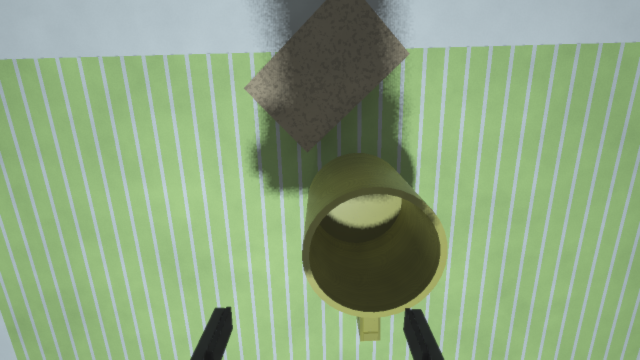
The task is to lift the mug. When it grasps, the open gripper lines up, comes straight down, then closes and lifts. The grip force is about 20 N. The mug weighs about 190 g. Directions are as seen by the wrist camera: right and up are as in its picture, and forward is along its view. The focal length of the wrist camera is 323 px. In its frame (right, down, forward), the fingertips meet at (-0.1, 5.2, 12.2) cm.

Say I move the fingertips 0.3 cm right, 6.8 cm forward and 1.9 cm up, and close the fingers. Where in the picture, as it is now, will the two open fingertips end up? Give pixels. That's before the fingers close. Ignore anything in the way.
(268, 235) and (378, 236)

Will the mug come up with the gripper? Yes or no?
Yes
